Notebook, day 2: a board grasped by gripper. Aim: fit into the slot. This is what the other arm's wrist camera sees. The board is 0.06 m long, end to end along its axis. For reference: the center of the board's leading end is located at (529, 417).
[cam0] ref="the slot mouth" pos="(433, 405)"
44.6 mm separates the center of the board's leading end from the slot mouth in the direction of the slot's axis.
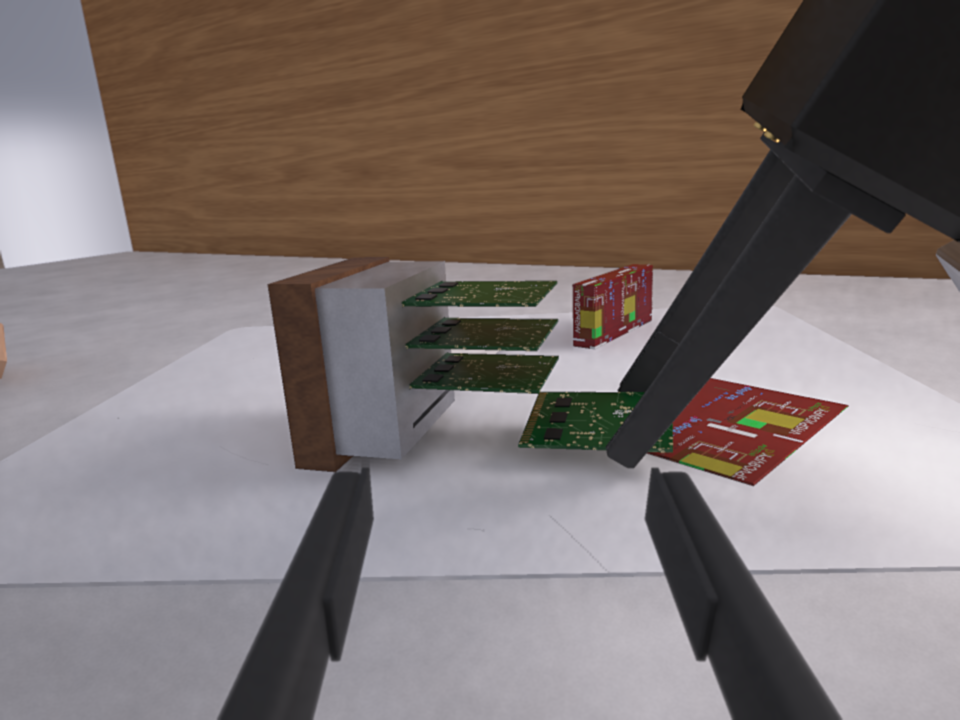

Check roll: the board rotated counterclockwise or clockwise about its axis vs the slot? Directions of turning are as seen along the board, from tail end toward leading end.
counterclockwise
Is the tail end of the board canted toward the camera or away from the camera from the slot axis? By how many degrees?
0 degrees
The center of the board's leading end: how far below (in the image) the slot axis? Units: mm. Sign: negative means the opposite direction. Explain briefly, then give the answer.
Leading end at (529, 417), slot at (433, 405)
Gap along the axis ≈ 44.6 mm
Pushed straight in, it lands at (433, 412)
Its miss has a component of 6.7 px down in the image
Scale that way ≈ 2.19 px/mm
Offset = 6.7 / 2.19 = 3.1 mm
Answer: +3.1
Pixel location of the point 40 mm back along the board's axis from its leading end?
(622, 419)
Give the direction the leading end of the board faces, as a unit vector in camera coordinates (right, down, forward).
[-0.96, 0.01, 0.29]
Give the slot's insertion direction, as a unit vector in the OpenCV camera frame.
[-0.96, -0.03, 0.28]
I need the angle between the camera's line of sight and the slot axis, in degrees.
70 degrees
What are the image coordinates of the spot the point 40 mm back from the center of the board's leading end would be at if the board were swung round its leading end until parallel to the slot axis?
(622, 422)
